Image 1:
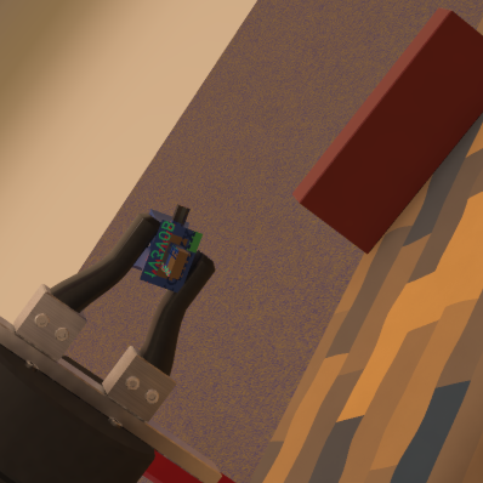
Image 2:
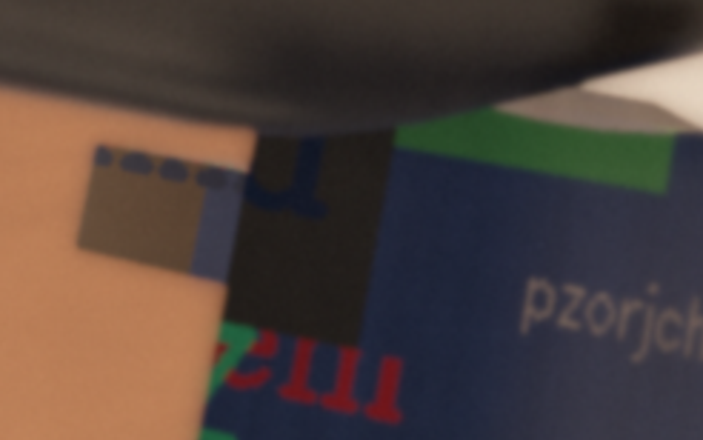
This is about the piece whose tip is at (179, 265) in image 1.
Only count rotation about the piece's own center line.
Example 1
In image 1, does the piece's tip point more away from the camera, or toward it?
Toward
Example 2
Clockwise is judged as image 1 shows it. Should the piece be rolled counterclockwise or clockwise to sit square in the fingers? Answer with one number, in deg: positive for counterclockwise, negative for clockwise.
-16
